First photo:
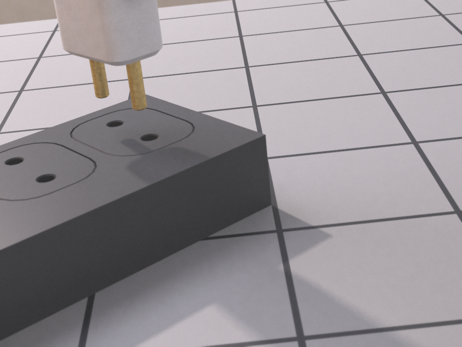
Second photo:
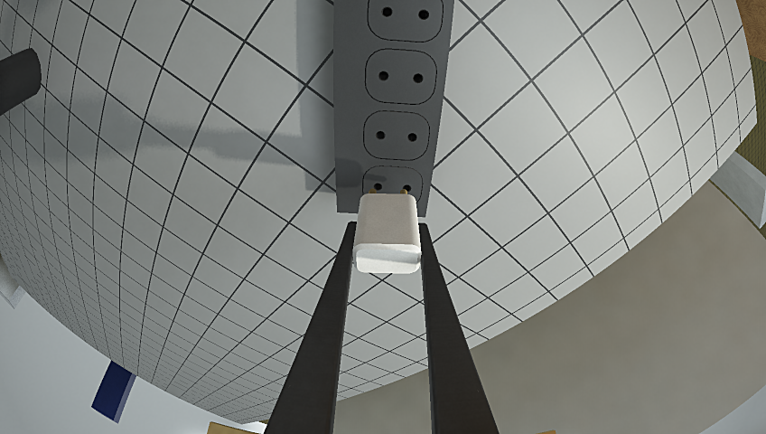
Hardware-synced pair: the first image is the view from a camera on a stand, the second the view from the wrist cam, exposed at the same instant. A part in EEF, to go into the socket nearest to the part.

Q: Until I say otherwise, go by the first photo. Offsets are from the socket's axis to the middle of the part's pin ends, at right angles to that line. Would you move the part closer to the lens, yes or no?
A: No

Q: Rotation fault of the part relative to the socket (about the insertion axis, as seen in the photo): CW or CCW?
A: CCW

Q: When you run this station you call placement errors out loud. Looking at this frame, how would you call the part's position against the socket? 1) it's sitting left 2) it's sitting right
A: 1

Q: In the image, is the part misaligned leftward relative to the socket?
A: Yes
